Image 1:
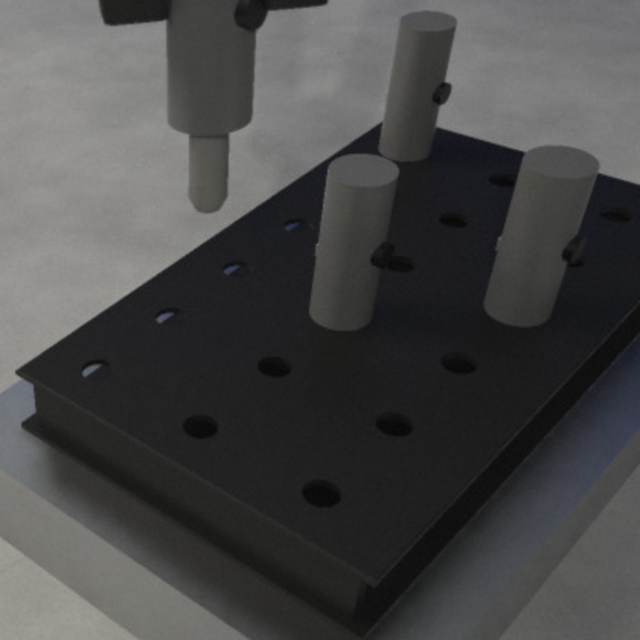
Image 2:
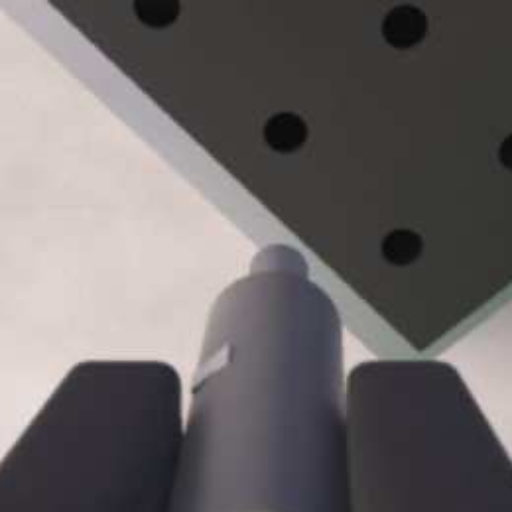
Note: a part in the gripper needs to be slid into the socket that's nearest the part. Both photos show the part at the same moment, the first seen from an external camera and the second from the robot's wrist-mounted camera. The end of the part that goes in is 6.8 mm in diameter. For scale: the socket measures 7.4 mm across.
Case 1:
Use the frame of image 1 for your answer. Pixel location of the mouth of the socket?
(200, 426)
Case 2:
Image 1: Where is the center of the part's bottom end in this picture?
(207, 207)
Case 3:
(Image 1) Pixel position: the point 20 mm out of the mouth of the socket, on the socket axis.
(204, 351)
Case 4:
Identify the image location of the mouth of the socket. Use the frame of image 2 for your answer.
(285, 132)
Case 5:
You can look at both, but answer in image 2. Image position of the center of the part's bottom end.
(279, 262)
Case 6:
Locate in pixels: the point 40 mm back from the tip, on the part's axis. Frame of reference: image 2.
(262, 474)
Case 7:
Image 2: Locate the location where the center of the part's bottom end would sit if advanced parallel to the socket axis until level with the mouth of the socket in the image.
(284, 114)
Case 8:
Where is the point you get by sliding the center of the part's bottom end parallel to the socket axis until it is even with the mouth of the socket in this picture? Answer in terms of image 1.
(197, 416)
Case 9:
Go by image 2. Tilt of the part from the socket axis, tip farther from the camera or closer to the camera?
farther
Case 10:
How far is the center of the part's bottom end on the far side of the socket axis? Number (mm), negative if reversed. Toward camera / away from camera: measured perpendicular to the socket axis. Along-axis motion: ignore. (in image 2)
-3.2
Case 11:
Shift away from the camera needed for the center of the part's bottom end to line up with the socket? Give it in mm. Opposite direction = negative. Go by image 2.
+3.2
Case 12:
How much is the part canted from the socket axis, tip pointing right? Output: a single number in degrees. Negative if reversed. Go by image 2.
+1
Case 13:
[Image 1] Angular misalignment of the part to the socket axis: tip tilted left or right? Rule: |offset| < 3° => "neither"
neither
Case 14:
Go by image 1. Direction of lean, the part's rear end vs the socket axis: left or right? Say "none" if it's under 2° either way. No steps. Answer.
none
